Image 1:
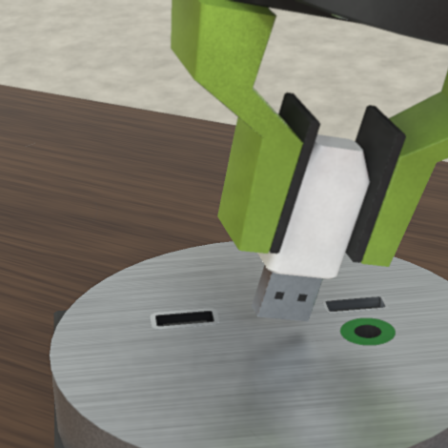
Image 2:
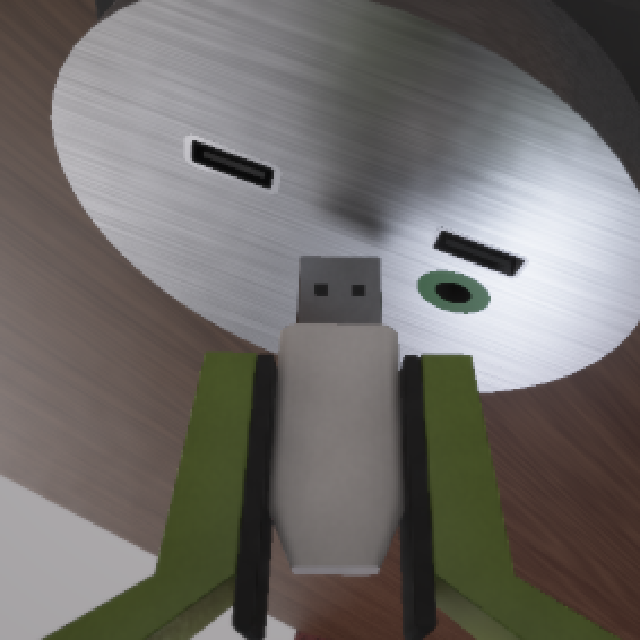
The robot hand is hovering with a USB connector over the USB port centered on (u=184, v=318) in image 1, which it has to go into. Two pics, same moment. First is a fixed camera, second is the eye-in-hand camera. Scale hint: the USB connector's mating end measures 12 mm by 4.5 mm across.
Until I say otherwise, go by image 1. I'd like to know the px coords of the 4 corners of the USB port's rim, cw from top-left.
(154, 315), (211, 310), (214, 322), (156, 327)

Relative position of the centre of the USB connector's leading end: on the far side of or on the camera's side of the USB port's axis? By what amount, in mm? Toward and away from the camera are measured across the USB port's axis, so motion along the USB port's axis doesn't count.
camera's side, 6.3 mm

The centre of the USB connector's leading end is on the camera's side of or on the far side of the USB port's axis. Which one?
camera's side

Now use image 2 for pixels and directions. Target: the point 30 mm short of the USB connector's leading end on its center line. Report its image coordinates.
(336, 477)

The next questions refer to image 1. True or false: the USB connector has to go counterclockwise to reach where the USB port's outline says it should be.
False.

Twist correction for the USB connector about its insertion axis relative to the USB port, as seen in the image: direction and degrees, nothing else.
clockwise 10°

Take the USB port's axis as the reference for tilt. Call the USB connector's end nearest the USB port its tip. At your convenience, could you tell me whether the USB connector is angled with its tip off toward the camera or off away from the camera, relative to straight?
Toward

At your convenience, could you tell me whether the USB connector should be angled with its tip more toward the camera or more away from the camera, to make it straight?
Away

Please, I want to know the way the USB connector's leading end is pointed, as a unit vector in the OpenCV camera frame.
[-0.23, 0.86, 0.45]

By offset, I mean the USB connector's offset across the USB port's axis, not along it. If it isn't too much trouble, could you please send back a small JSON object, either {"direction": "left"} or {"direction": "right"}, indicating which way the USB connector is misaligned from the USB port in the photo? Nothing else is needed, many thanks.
{"direction": "right"}

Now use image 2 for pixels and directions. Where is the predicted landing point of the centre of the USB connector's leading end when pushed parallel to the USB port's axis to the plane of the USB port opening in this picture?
(348, 241)

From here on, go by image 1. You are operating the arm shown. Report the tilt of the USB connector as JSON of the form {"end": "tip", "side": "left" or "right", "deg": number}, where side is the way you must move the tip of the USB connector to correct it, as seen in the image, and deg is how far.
{"end": "tip", "side": "right", "deg": 17}

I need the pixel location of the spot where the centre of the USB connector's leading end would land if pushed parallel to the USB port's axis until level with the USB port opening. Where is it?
(279, 330)

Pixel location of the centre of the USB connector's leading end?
(279, 314)

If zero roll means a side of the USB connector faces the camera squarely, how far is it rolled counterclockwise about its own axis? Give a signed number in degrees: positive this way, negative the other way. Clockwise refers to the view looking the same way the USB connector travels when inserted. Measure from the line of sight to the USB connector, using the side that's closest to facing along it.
+28

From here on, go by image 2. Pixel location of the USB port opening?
(232, 164)

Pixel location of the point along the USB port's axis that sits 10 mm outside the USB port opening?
(203, 217)

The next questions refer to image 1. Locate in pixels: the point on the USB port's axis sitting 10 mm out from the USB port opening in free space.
(182, 278)

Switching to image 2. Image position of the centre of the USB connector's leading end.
(340, 263)

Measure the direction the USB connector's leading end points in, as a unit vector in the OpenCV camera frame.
[0.00, -0.77, 0.63]
